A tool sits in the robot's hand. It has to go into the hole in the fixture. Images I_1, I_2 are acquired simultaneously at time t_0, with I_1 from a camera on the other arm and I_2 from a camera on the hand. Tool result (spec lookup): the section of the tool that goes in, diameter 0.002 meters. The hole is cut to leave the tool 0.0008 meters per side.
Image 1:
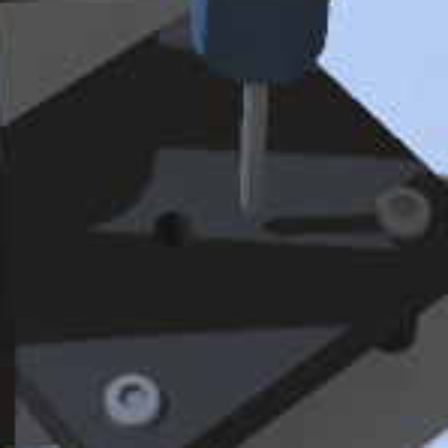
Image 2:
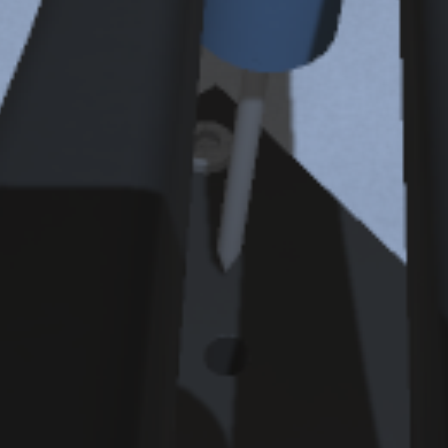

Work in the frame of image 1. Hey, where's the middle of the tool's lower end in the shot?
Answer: [250, 217]
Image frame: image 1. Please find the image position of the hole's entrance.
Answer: [174, 228]
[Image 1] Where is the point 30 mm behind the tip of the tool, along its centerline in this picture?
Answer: [258, 26]
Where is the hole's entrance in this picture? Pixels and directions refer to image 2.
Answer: [227, 355]
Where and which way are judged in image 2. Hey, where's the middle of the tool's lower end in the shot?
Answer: [225, 269]
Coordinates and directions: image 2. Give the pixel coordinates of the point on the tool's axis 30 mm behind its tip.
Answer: [264, 13]
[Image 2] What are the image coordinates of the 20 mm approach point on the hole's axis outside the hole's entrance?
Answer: [234, 195]
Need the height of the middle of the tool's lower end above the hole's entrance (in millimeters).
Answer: 1.8 mm
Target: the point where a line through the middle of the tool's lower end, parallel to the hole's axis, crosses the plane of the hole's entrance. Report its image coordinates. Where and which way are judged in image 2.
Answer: [225, 283]
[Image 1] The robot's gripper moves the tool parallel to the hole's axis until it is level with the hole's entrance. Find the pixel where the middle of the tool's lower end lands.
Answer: [250, 228]
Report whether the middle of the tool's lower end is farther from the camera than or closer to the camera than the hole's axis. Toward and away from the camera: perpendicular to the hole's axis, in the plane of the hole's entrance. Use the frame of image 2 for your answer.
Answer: Farther
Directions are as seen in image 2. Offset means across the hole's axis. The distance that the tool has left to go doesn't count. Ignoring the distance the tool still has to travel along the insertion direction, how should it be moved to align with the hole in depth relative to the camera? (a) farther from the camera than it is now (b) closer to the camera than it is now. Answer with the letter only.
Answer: b
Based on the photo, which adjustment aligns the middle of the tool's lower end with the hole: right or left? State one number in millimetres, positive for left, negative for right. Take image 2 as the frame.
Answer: -0.4
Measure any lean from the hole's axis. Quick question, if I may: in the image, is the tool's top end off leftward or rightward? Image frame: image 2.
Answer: It is off 3.8° rightward.
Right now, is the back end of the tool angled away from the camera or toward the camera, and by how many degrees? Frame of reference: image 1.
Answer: Toward the camera, 3.8 degrees
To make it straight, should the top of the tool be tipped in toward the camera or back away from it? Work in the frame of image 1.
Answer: It should be tipped 3.8 degrees back away from the camera.
